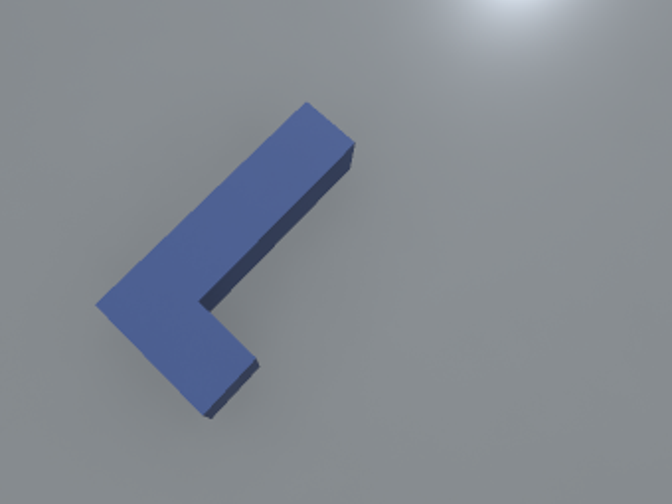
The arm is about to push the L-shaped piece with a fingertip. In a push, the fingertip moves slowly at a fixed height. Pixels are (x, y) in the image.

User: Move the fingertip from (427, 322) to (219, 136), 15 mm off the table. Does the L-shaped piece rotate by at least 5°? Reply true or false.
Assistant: true
